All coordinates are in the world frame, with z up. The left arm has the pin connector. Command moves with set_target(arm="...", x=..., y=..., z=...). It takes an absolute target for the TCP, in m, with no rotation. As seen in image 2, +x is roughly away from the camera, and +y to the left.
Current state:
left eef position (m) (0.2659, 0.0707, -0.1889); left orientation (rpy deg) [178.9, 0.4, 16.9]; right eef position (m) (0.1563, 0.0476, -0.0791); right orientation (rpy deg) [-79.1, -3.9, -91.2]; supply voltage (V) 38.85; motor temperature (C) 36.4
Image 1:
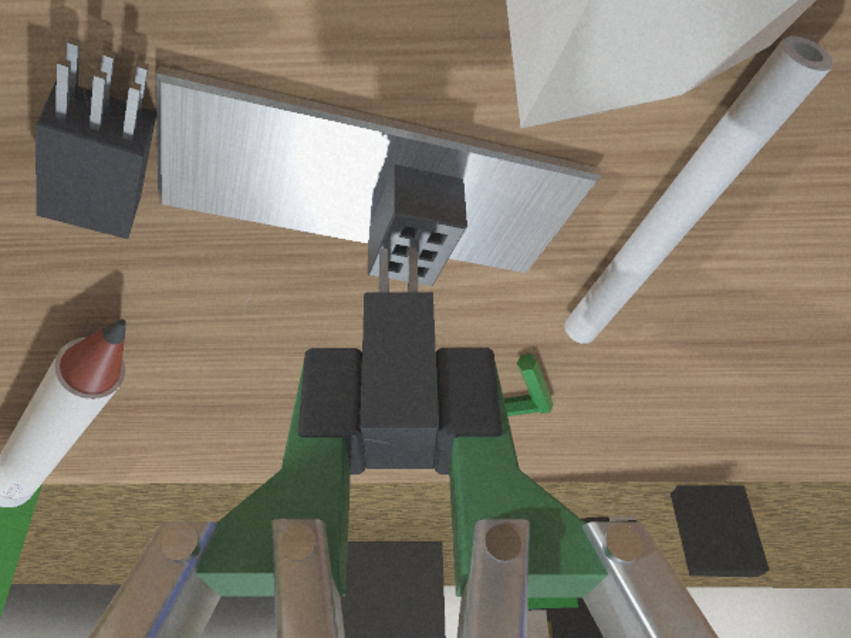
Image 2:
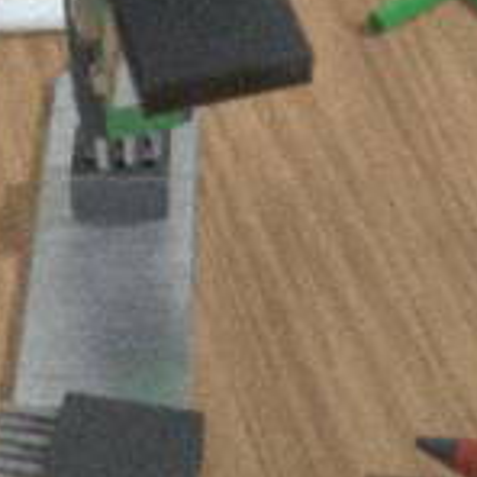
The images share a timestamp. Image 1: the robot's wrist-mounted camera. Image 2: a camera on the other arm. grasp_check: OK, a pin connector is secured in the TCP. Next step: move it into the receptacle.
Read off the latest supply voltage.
38.85 V
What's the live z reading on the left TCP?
-0.1889
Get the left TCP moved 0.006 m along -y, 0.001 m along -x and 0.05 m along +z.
set_target(arm="left", x=0.2649, y=0.0647, z=-0.1389)
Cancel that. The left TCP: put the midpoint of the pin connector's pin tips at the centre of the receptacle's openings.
set_target(arm="left", x=0.2687, y=0.0719, z=-0.1923)
